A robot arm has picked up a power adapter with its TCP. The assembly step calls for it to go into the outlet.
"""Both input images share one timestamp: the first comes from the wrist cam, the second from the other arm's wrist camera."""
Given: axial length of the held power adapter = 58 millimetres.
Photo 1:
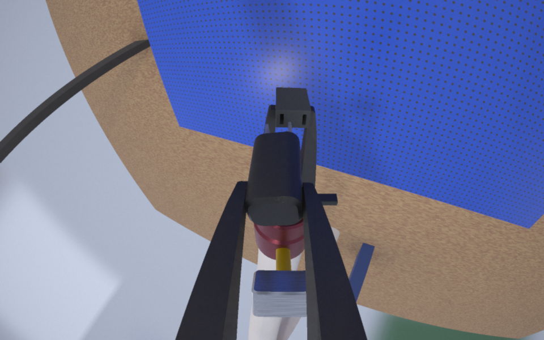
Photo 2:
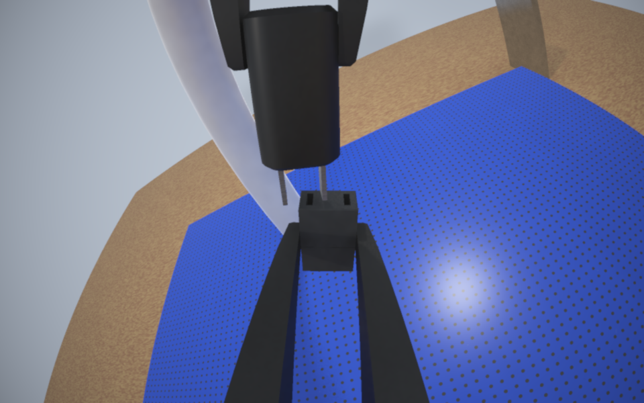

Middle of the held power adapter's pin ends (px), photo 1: [278, 127]
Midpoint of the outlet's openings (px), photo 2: [328, 199]
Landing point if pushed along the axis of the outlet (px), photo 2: [304, 205]
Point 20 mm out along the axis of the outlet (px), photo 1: [295, 140]
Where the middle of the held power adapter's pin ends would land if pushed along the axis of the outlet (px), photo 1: [278, 124]
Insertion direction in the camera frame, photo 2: [-0.01, 0.84, 0.55]

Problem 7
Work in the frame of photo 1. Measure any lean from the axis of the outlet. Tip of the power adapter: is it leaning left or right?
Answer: Right.

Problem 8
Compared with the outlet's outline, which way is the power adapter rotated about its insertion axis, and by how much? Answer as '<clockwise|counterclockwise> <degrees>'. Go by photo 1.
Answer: counterclockwise 9

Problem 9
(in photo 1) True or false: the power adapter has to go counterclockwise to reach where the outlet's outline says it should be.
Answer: False.

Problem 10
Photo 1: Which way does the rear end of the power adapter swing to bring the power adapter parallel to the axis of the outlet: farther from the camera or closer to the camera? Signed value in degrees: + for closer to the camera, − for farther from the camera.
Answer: 2

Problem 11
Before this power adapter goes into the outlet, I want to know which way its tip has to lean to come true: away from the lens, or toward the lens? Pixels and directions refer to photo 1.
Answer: Away from the lens
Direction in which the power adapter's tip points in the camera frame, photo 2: [0.03, 0.81, 0.58]
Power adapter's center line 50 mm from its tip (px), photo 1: [274, 198]

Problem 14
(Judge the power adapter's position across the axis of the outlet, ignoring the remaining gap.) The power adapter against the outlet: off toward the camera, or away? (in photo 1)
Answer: away

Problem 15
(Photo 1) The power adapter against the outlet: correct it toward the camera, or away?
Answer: toward the camera
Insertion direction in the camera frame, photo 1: [0.00, -0.67, 0.74]

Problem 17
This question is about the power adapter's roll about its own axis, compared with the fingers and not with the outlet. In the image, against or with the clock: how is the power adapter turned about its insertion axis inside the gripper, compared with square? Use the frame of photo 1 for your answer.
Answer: against the clock
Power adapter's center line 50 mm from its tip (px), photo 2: [291, 38]
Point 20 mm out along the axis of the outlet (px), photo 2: [328, 145]
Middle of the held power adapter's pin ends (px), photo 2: [304, 197]
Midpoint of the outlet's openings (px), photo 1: [293, 119]

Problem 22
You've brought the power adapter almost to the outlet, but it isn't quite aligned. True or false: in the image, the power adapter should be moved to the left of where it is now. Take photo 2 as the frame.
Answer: False
